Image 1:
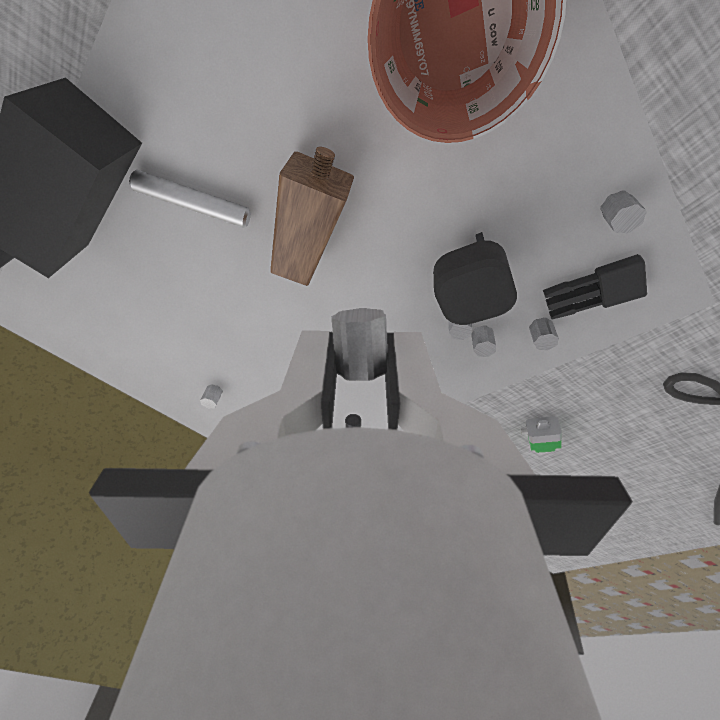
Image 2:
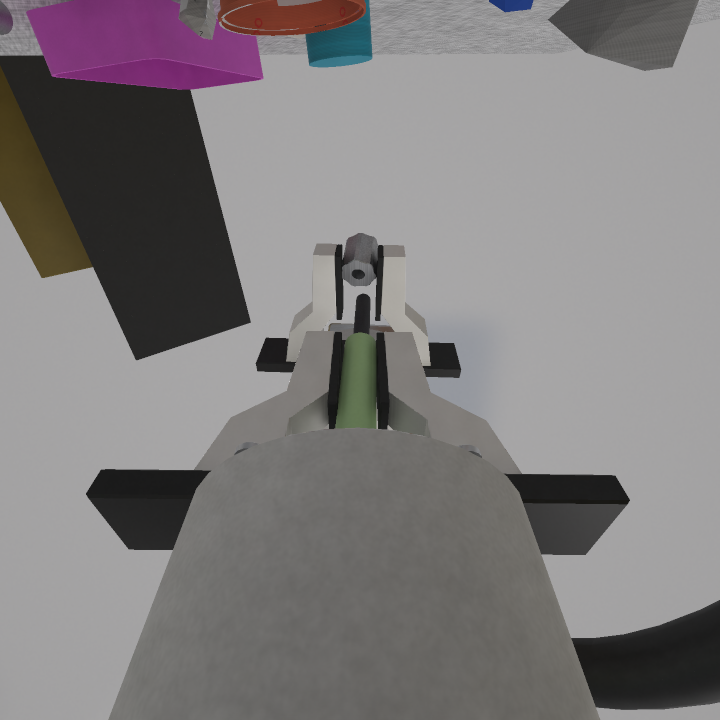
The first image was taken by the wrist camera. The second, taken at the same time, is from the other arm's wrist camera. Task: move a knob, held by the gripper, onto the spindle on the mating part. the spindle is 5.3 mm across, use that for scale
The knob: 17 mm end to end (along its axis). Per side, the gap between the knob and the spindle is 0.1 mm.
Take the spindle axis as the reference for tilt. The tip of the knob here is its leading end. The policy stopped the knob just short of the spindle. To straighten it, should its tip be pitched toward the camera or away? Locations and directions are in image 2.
Its tip should be pitched toward the camera.
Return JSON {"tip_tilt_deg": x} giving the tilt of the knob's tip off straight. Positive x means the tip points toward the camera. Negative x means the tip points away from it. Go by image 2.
{"tip_tilt_deg": -18}
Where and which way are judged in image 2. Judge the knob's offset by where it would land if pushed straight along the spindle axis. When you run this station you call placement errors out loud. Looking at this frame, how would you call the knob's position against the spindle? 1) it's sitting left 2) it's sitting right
1
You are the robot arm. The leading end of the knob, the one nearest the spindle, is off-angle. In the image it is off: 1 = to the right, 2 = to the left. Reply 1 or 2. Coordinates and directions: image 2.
2
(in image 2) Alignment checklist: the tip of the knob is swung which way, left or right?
left
